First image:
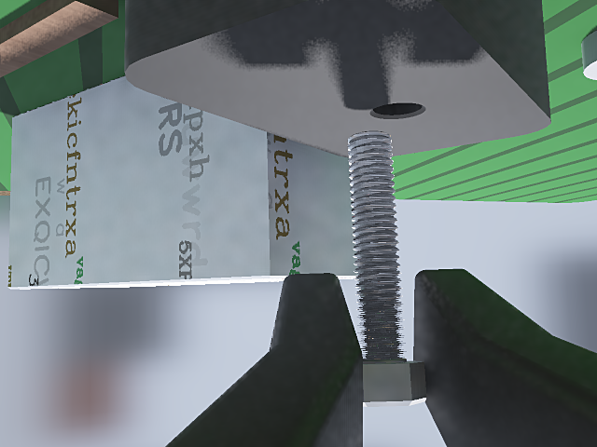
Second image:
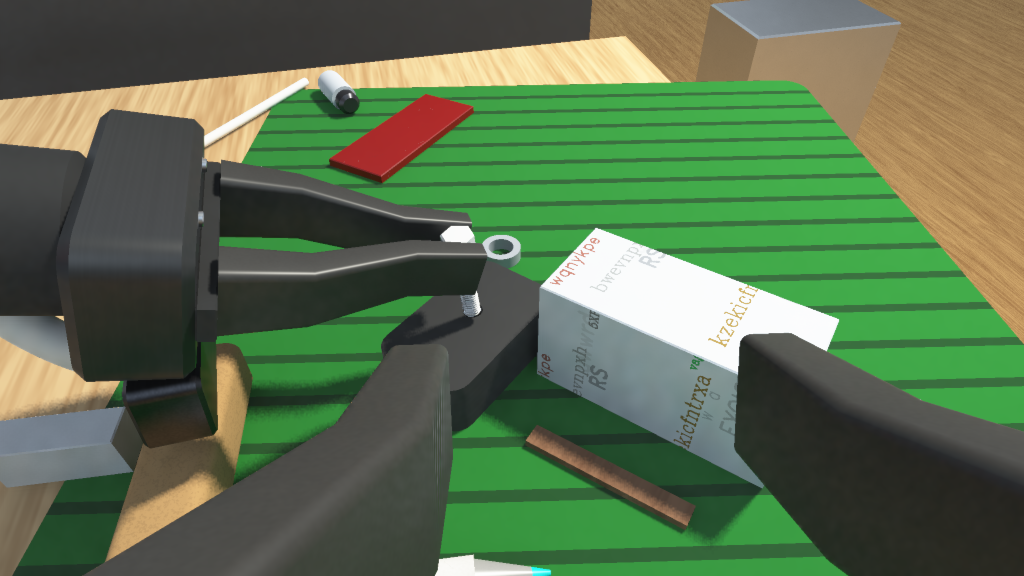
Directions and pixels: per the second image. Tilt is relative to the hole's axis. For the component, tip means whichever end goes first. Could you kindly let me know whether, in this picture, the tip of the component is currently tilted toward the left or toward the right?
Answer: The tip is tilted toward the right.

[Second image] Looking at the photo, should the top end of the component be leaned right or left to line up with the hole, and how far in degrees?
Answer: Right, 5°

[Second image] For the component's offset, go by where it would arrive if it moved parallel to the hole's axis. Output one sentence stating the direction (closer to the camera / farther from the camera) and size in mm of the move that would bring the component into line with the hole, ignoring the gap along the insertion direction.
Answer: Move it 5.7 mm farther from the camera.

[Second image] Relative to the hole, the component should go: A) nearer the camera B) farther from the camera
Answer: B

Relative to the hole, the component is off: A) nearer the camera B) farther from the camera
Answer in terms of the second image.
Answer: A
